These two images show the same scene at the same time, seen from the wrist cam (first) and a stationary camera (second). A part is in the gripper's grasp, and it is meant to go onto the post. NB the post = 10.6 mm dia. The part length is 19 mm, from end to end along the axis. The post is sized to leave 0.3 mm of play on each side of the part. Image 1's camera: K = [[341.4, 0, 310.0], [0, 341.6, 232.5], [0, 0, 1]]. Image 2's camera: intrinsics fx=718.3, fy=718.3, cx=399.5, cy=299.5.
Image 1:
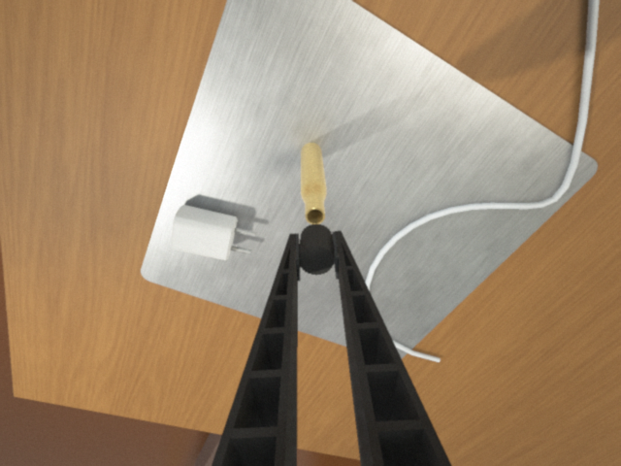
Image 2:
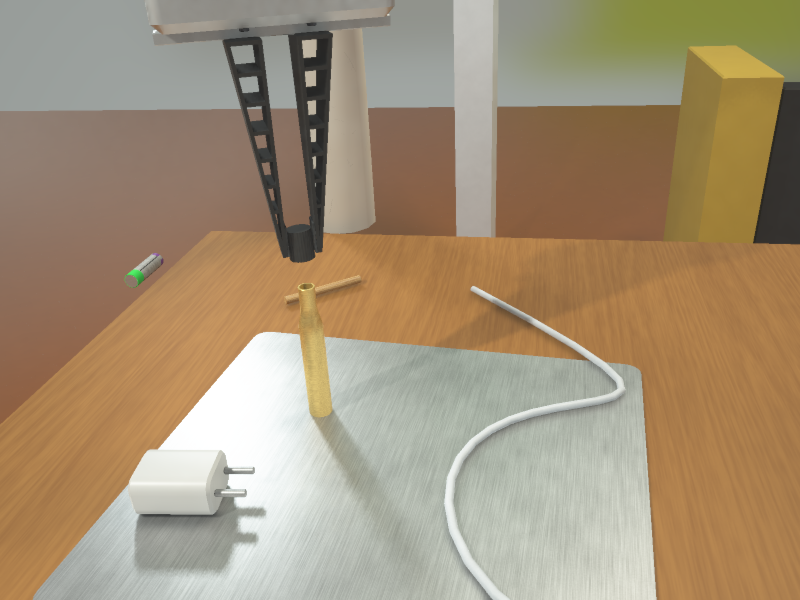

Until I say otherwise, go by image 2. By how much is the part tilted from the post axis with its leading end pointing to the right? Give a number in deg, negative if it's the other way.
2
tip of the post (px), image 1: (315, 216)
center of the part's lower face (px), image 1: (316, 237)
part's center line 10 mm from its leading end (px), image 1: (316, 249)
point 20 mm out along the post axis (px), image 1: (316, 238)
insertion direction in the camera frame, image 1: [-0.02, -0.55, 0.83]
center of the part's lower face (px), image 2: (302, 257)
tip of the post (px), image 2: (306, 286)
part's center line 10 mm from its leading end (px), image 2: (300, 242)
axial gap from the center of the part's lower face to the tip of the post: 19.5 mm
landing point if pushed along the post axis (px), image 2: (306, 286)
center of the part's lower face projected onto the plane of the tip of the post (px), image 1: (315, 216)
